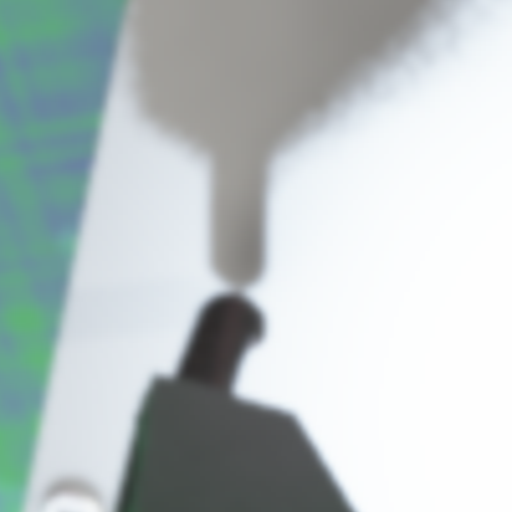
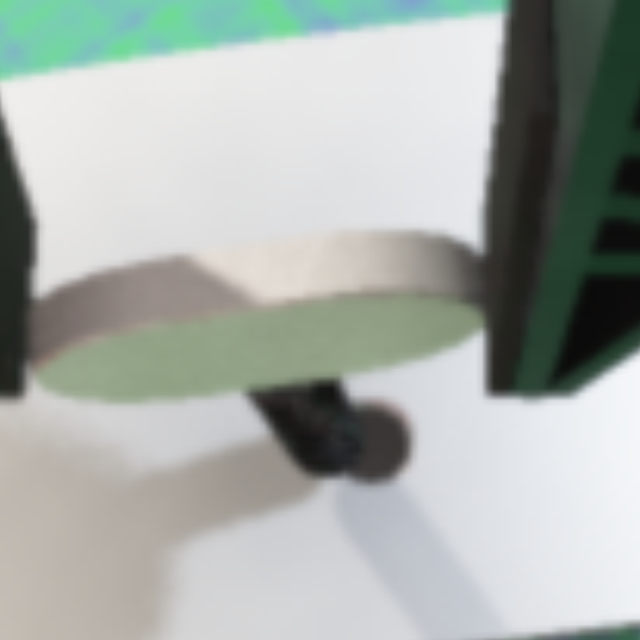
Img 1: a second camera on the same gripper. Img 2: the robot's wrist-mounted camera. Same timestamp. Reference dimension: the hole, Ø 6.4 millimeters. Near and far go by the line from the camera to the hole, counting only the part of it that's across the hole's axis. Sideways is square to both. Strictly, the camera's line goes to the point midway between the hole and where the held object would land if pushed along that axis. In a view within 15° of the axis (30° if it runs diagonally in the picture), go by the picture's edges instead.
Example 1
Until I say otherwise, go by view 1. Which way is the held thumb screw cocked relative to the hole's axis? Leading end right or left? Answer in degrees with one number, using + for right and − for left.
-2.6
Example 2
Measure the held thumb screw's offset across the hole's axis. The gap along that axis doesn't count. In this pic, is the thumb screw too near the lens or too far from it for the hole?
Too near
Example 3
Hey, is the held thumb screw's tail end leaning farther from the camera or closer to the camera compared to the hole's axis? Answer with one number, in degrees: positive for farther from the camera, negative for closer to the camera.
-5.1
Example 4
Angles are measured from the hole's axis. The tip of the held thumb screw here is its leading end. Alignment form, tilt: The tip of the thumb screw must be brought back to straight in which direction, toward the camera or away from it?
The tip must be brought back 5.1° toward the camera.
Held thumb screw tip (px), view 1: (227, 318)
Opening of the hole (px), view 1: (233, 322)
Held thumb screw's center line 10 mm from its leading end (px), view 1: (208, 370)
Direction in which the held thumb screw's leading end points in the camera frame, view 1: [0.17, -0.48, 0.86]
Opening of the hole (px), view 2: (371, 442)
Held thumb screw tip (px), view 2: (327, 442)
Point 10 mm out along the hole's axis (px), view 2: (372, 423)
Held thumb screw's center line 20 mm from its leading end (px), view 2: (295, 387)
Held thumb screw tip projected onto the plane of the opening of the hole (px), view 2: (328, 450)
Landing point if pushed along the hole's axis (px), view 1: (238, 294)
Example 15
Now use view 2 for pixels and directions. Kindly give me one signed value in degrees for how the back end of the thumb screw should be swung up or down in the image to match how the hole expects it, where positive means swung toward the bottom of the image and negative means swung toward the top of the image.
+2.7°
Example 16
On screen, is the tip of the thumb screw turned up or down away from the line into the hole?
down
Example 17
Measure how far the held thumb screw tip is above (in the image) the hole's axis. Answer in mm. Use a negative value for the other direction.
-0.7
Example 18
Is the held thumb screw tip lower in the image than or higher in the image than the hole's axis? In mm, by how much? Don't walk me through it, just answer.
0.7 mm lower
